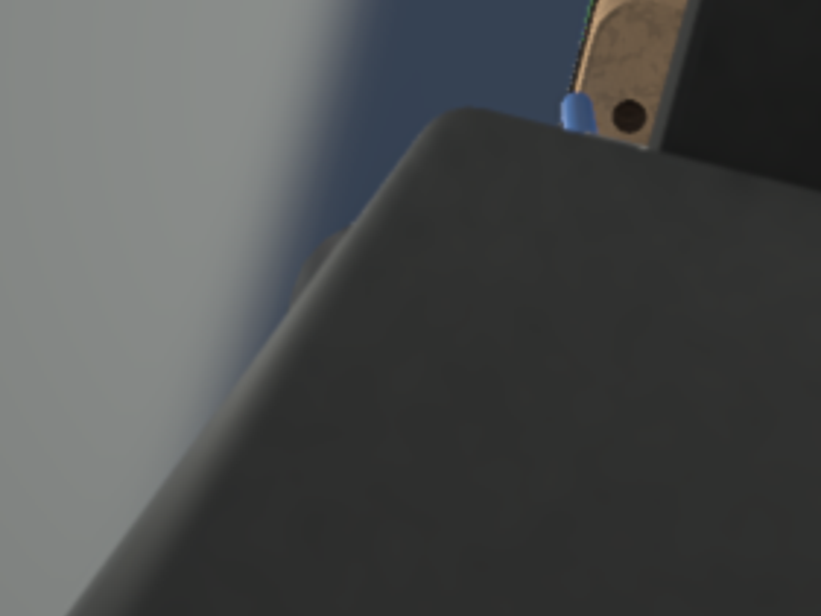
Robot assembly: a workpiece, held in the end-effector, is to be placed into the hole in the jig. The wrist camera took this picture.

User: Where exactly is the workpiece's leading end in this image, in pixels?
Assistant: (577, 106)
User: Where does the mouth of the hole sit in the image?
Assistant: (629, 116)
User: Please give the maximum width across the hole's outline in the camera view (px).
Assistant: 35 px
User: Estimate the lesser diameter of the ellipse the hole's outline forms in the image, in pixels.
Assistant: 34 px
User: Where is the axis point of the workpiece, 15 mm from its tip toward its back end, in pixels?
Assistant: (579, 126)
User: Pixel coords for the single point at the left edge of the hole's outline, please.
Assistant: (611, 116)
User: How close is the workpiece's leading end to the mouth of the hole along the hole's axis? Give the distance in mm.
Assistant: Can't tell exactly when looking along the axis: about 0 to 17 mm. A look from the side would settle it.
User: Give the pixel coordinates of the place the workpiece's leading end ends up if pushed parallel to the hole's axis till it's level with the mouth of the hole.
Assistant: (578, 102)
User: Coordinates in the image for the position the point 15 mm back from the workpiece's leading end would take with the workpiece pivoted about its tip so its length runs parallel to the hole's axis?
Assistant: (574, 125)
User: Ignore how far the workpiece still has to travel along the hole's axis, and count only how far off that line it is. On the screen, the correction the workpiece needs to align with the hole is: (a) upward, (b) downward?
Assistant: (b) downward
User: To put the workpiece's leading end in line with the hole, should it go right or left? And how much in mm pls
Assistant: right, 9.8 mm
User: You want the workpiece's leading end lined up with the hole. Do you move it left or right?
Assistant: right
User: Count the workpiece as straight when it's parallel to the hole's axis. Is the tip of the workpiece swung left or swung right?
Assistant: It's swung left.
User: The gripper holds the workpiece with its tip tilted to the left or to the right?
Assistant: The tip is tilted to the left.
